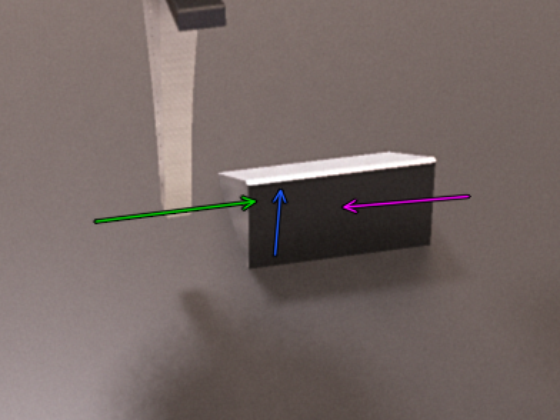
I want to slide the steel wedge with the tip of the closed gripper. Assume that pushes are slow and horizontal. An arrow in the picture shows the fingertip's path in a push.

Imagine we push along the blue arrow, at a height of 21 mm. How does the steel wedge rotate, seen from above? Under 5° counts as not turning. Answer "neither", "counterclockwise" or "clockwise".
clockwise
